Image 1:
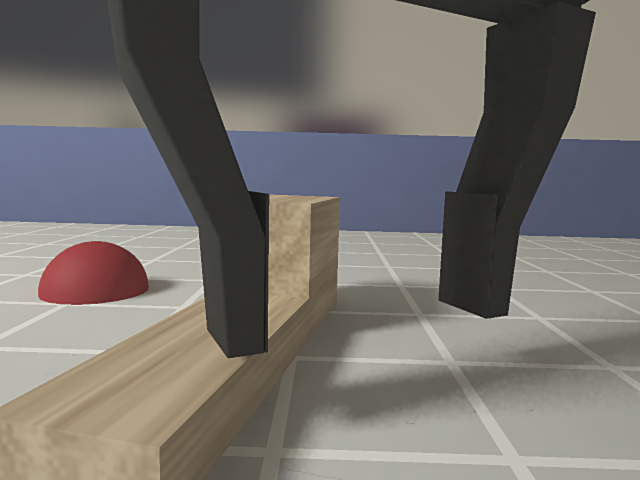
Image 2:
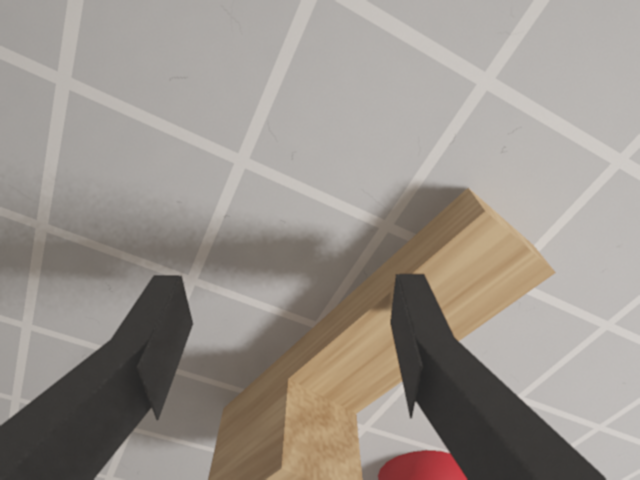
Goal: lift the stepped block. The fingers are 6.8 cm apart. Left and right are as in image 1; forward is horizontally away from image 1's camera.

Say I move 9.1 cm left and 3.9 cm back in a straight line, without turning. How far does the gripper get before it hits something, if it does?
All the way
